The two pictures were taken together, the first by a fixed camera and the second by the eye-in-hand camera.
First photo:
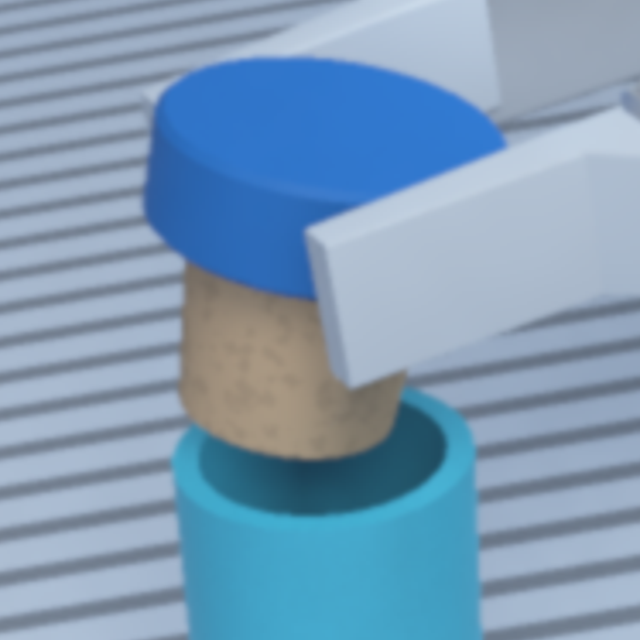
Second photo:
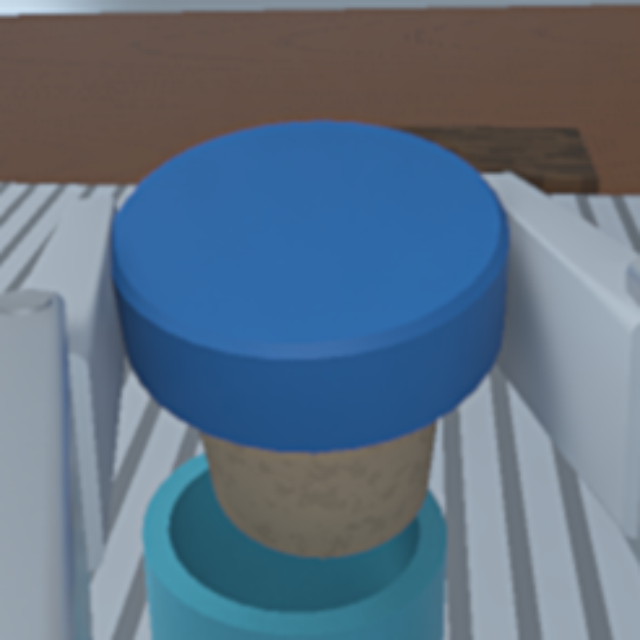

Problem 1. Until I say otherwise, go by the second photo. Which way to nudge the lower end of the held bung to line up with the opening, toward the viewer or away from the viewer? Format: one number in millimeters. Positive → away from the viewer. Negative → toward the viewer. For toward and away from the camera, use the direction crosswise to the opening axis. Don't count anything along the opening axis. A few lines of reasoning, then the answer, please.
The second photo: bottom at [319, 467], opening at [292, 521]
The first photo: bottom at [285, 404], opening at [321, 451]
Let g be the gap along the axis, d the offset away from the second photo's camera, and s the offset to the right in the second photo
s ≈ 3.5 mm
In the second photo it looks 6.4 mm out along the axis: 0.78 g + 0.63 d - 0.01 s = 6.4
In the first photo it looks -4.1 mm across the axis (right is positive): -0.95 d - 0.3 s = -4.1
Solving: g = 5.7 mm, d = 3.2 mm
Final answer: -3.2
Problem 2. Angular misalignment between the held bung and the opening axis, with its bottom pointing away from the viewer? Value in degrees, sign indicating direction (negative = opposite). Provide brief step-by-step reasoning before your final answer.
Bottom at [319, 467]
30 mm back along its center line: [306, 278]
If it were straight, that would be at [316, 248]
The difference has a component of 23.6 px toward the viewer
At about 3.83 px/mm, that's 23.6 / 3.83 = 6.2 mm
Its upper end leans asin(6.2 / 30) = 12° that way, so its bottom points away from the viewer
Final answer: 12
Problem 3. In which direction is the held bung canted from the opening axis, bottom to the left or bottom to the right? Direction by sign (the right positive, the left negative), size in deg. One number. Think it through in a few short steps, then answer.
Bottom at [319, 467]
30 mm back along its center line: [306, 278]
If it were straight, that would be at [316, 248]
The difference has a component of 10.7 px to the left
At about 8.95 px/mm, that's 10.7 / 8.95 = 1.2 mm
Its upper end leans asin(1.2 / 30) = 2° that way, so its bottom points to the right
Final answer: 2
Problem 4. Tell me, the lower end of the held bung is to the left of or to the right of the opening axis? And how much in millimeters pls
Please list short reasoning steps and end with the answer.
Bottom at [319, 467], opening at [292, 521]
Gap along the axis ≈ 5.8 mm
Pushed straight in, it lands at [320, 505]
Its miss has a component of 28.2 px to the right
Scale that way ≈ 8.0 px/mm
Offset = 28.2 / 8.0 = 3.5 mm
Final answer: right, 3.5 mm
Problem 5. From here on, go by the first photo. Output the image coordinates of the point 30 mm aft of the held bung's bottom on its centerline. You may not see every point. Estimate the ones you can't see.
[321, 185]
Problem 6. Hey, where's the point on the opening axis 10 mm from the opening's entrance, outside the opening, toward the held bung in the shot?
[316, 381]
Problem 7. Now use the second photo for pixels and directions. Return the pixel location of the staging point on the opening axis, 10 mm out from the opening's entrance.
[290, 453]
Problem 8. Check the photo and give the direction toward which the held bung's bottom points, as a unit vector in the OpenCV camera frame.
[0.12, 0.84, 0.54]
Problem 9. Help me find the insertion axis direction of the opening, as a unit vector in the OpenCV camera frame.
[0.06, 0.93, 0.36]
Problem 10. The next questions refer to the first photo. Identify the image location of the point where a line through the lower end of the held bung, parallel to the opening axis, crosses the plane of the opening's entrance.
[288, 444]
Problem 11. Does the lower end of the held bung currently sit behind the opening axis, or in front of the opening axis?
behind
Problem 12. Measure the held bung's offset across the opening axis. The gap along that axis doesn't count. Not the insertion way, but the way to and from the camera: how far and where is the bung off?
2.4 mm too far from the camera
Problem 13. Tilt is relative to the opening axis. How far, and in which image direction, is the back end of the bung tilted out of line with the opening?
12° to the right
